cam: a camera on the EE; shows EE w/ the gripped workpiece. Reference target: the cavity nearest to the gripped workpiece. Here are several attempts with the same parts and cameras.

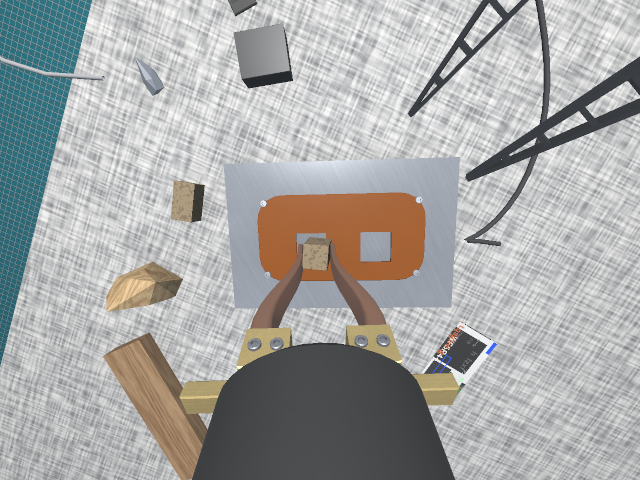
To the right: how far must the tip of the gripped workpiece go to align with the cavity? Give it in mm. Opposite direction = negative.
-6
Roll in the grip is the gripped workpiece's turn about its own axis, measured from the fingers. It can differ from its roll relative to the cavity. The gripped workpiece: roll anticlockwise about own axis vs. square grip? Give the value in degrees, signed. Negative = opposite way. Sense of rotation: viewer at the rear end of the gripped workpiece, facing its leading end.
-5
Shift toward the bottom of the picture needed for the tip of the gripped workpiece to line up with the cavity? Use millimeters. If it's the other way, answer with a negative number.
0
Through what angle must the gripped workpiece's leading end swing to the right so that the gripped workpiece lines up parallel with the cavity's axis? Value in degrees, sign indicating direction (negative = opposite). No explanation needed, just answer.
-4
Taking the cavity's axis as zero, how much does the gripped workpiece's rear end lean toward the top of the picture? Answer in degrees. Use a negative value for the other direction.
0
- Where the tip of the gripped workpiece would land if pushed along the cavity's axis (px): (320, 247)

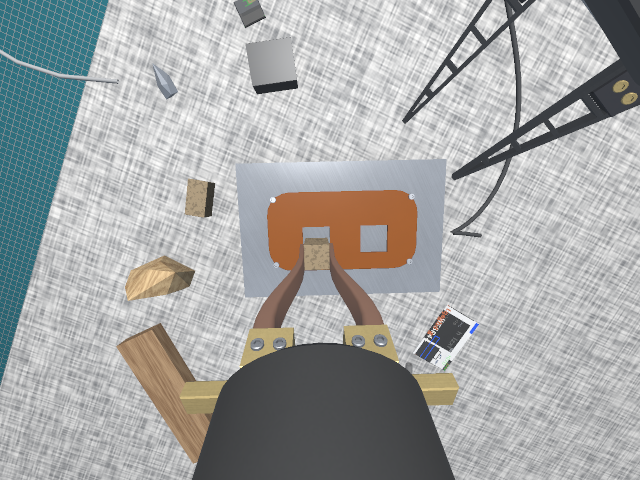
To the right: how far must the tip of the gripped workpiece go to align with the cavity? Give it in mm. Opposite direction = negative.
0
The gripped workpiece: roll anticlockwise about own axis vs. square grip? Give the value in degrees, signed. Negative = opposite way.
0
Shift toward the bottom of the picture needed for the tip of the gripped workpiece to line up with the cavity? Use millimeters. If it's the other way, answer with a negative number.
-2
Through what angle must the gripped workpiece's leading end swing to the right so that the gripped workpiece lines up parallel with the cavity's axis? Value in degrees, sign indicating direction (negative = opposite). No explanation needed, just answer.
0
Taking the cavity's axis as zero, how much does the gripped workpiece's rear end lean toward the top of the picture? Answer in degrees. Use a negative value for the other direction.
0
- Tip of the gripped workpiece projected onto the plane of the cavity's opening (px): (316, 242)

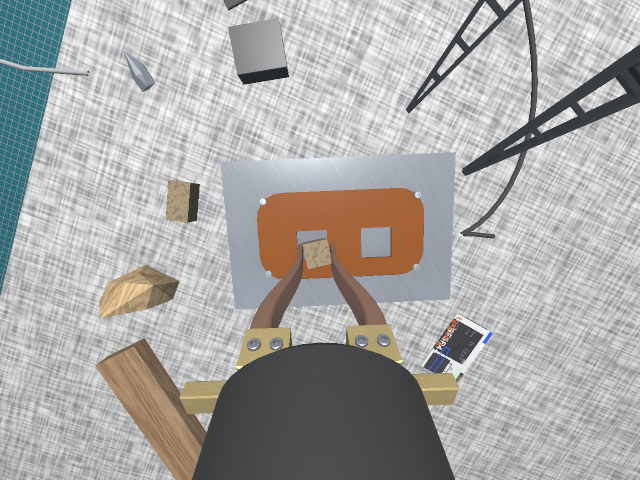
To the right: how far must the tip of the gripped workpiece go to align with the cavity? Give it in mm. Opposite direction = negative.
-2
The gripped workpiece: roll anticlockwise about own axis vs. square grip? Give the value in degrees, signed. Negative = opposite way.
11
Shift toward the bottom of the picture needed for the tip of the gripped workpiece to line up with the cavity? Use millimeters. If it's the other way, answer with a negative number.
-3
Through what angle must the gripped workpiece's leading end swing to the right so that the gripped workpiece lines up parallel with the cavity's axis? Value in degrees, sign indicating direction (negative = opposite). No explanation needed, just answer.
3
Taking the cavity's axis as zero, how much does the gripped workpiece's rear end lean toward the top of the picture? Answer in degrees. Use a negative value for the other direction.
7
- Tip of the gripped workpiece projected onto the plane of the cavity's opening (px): (314, 250)

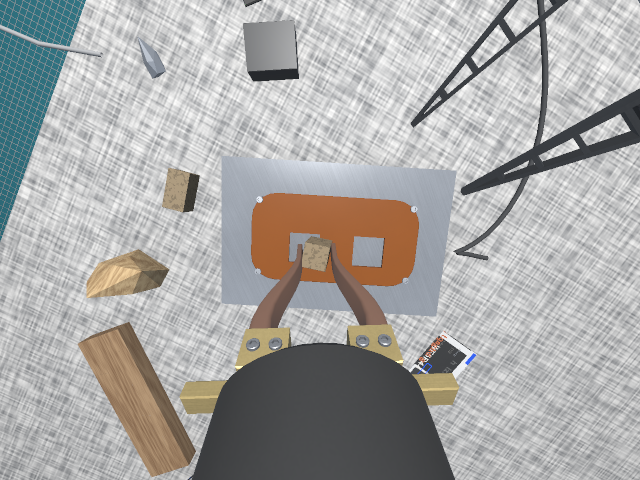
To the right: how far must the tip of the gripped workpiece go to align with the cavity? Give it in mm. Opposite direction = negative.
-11
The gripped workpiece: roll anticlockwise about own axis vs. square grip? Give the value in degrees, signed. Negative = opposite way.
-12
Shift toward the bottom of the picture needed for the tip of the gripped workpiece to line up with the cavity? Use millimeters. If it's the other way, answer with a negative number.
0
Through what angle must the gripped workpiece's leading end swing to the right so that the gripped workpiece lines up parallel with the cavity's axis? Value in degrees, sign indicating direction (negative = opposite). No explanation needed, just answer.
-5
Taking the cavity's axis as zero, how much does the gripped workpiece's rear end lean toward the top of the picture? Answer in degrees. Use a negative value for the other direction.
0
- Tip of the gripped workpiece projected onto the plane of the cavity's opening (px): (319, 248)

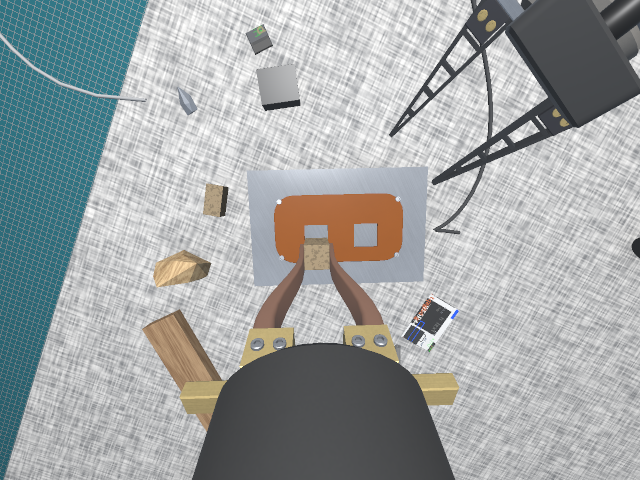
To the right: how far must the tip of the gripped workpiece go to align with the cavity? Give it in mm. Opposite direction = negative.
0
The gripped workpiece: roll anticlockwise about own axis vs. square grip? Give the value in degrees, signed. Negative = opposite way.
0
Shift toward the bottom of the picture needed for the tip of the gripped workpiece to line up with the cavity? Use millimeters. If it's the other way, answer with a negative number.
0
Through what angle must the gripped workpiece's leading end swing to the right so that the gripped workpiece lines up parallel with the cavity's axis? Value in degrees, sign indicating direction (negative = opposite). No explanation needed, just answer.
0
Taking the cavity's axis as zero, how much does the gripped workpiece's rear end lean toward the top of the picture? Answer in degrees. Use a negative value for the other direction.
0
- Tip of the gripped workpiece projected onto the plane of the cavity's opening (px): (316, 236)

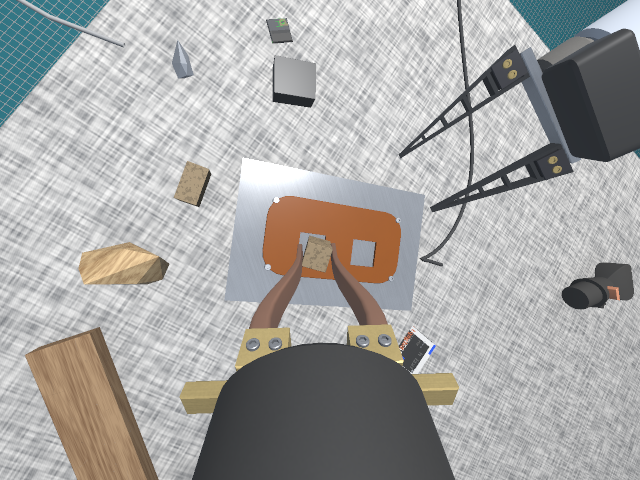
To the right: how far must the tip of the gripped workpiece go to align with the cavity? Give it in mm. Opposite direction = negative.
3
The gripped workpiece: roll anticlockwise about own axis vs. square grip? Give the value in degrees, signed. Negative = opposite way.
-18
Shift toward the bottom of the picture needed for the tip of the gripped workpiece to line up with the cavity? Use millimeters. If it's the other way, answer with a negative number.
0
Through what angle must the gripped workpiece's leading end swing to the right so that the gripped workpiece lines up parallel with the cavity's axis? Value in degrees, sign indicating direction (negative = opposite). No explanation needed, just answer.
-15
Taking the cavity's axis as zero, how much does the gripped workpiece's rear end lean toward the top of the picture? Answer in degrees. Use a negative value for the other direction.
-8
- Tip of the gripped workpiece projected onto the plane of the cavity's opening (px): (308, 246)

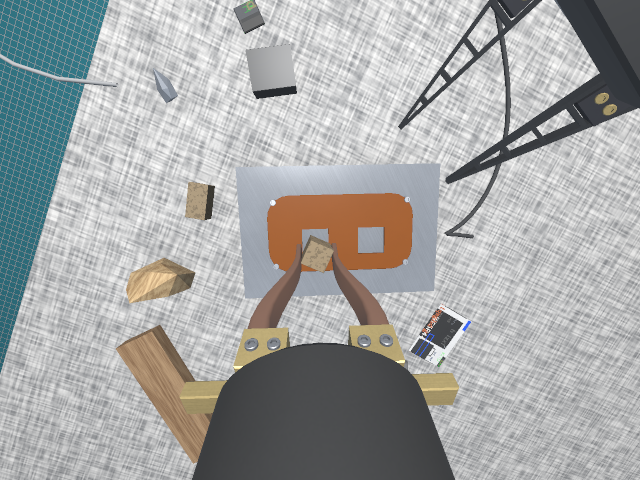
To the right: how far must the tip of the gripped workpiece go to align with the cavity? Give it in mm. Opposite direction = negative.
0
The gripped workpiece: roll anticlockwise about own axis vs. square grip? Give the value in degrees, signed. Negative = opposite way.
-25
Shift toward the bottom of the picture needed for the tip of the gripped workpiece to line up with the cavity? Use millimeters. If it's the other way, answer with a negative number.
0
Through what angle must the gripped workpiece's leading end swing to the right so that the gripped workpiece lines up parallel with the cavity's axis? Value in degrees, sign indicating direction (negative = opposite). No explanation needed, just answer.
0
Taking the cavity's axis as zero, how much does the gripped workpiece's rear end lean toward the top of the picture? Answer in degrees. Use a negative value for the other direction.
1
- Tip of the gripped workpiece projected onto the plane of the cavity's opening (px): (314, 242)

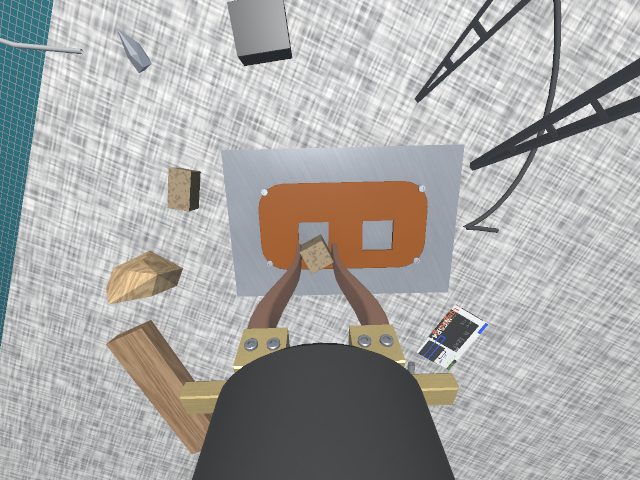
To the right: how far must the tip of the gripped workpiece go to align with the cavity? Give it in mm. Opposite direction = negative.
-3
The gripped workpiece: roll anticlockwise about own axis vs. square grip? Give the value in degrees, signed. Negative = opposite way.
27
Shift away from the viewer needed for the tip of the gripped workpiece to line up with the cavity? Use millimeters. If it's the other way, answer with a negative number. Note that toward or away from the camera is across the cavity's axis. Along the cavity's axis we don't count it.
-7
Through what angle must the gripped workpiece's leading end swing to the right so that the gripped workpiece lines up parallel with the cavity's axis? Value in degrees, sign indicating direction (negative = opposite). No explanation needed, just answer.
1
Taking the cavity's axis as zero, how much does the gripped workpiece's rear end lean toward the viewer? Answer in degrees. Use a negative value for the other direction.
6
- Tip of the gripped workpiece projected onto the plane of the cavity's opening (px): (316, 246)
